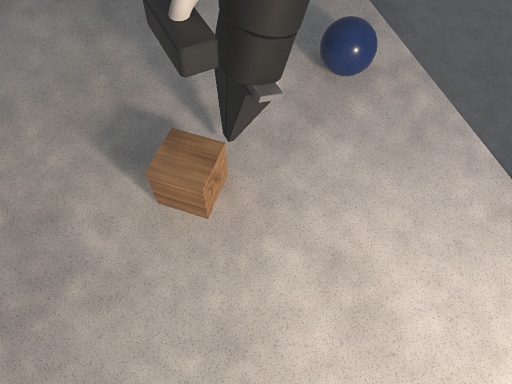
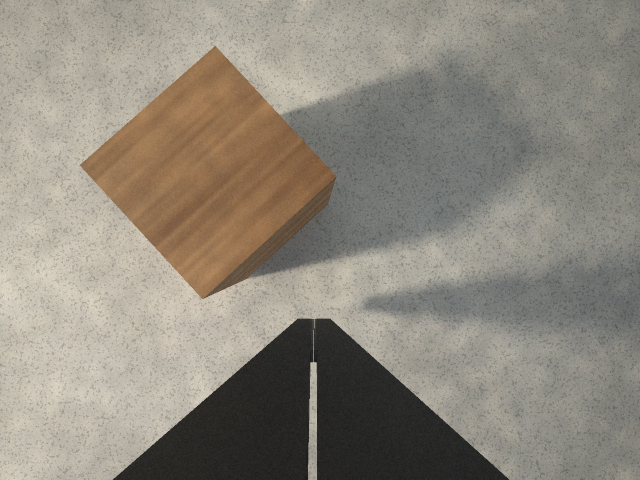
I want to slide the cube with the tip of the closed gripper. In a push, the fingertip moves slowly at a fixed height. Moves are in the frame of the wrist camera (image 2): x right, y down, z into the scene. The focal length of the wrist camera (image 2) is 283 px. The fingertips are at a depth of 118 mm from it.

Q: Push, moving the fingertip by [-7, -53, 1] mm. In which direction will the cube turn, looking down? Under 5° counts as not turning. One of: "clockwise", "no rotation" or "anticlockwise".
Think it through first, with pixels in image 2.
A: The push goes from [314, 323] to [297, 196].
In image 2, it goes mostly up.
The center of mass is at [234, 189]. Projected to the push's height, it's at [241, 194].
The push's line passes right of the center of mass.
Pushing up, right of the center of mass, turns it counterclockwise.
Answer: anticlockwise
